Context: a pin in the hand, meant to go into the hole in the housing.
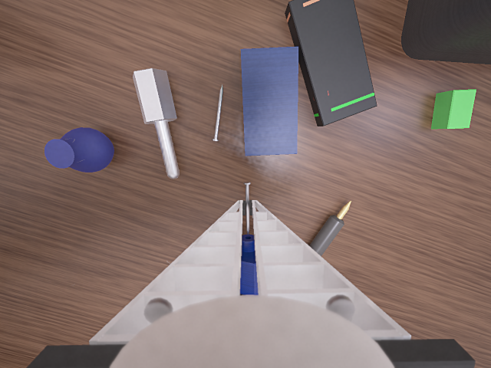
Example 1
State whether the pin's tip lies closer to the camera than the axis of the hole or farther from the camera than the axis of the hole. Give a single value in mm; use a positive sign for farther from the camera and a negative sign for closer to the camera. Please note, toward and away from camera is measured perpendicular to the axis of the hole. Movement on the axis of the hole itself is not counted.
0.4

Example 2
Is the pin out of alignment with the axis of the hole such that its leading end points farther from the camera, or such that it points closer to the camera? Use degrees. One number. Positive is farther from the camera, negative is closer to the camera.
0
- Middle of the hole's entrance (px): [248, 237]
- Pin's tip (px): [248, 234]
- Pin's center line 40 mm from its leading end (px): [247, 182]
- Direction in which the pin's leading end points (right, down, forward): [0.02, 0.97, 0.24]
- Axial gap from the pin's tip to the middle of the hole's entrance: 2.7 mm
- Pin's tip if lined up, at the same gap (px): [248, 234]
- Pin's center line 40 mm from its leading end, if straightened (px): [247, 182]
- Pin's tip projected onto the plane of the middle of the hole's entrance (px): [248, 237]
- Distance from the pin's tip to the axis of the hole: 0.4 mm
